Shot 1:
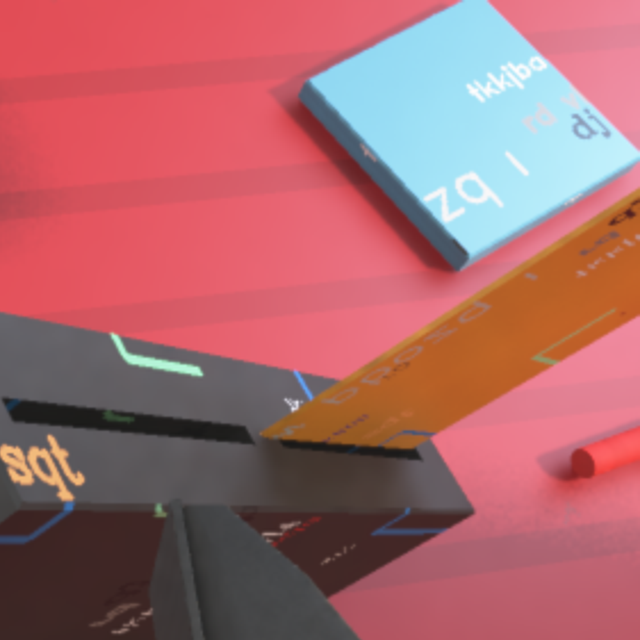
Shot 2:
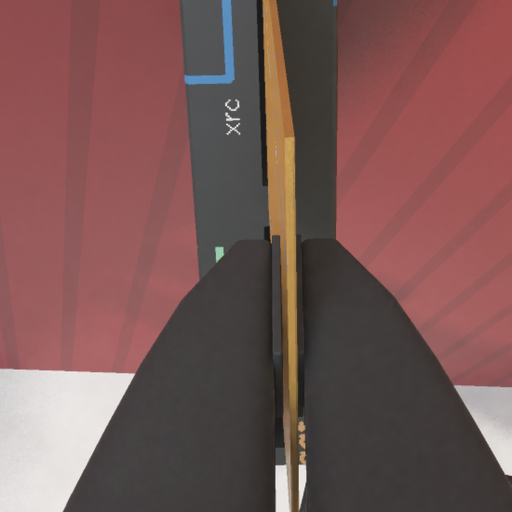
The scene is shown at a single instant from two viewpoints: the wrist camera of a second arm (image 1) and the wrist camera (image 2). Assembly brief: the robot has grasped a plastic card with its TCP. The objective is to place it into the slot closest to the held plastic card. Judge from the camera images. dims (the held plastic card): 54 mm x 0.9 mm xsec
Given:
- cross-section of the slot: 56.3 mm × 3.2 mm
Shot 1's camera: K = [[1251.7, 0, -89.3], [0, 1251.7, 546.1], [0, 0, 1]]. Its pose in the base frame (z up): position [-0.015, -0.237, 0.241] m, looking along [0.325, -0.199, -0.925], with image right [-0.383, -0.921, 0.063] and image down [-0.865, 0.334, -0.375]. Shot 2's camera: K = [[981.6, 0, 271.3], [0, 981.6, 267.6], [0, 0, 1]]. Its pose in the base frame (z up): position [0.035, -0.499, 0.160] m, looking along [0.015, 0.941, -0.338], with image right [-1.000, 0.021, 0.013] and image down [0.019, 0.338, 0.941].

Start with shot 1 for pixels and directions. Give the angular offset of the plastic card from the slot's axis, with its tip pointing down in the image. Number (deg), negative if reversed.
-2
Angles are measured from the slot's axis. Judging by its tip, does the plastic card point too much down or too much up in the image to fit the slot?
up
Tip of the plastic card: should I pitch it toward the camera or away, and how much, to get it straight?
Toward, 2°
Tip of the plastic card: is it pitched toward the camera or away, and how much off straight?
Away, 2°
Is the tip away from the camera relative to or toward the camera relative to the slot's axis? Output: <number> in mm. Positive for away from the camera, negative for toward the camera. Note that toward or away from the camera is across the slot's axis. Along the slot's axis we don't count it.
-6.5
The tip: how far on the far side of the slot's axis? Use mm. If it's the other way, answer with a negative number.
-6.5
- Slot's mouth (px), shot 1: [355, 446]
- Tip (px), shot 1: [342, 442]
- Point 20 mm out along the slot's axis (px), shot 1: [466, 375]
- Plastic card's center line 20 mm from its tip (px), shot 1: [456, 372]
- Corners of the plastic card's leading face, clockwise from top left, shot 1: [264, 433], [404, 444], [407, 449], [267, 438]
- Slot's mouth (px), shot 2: [266, 41]
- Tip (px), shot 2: [267, 79]
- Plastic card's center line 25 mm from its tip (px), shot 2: [272, 136]
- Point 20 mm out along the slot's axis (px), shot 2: [265, 80]
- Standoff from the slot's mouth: 0.7 mm
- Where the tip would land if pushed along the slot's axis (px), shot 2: [267, 78]
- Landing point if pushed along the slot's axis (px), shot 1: [338, 444]
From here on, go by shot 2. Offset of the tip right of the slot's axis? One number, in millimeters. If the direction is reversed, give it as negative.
0.3
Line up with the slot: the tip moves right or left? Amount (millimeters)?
Left, 0.3 mm
